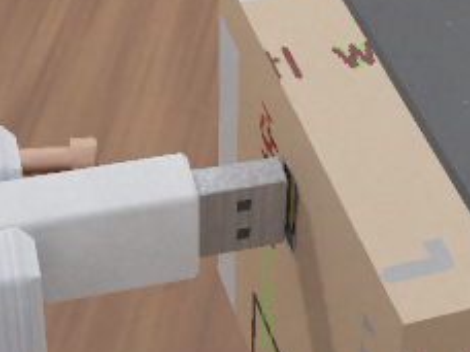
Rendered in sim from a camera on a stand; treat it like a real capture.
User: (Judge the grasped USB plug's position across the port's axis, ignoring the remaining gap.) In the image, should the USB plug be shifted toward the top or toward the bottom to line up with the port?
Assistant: Toward the bottom
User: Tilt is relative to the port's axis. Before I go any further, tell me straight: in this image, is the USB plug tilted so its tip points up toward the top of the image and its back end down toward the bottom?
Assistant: No
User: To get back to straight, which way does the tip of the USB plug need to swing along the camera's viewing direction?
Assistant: Away from the camera
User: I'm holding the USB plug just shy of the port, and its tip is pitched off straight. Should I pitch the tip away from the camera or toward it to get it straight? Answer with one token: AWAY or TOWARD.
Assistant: AWAY
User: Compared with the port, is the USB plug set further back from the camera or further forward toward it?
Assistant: Further forward
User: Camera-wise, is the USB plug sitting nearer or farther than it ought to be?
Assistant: nearer
